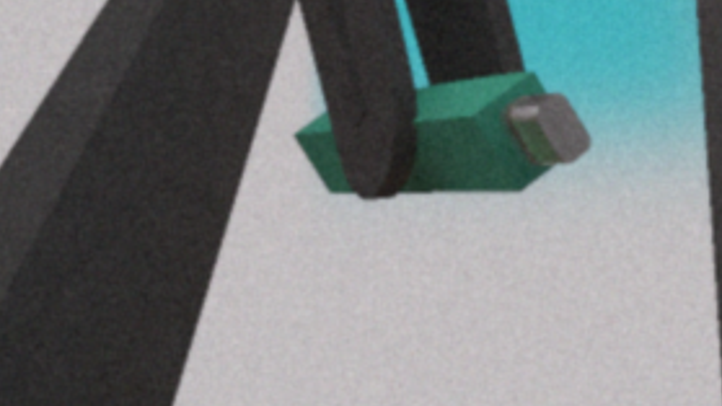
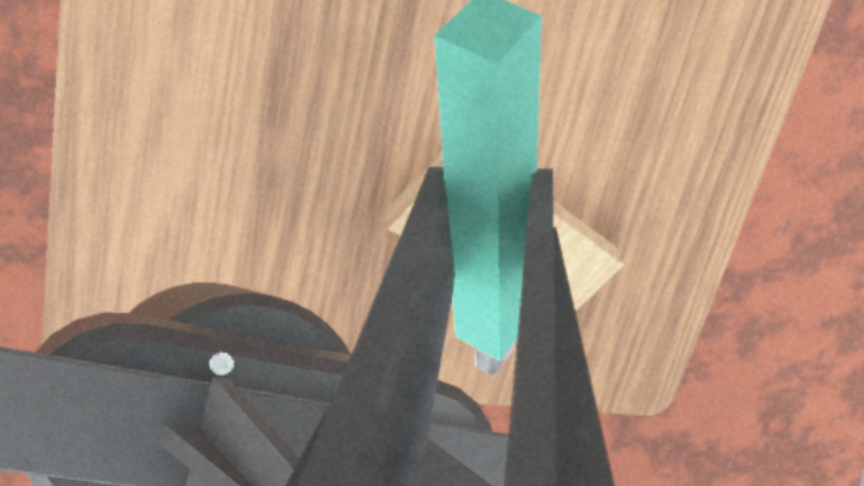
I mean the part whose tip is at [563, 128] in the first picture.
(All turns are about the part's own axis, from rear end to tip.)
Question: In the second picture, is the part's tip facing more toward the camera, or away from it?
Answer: away
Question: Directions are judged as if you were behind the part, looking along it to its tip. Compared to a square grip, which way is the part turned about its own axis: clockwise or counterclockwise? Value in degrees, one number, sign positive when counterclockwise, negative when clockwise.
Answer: -30.6
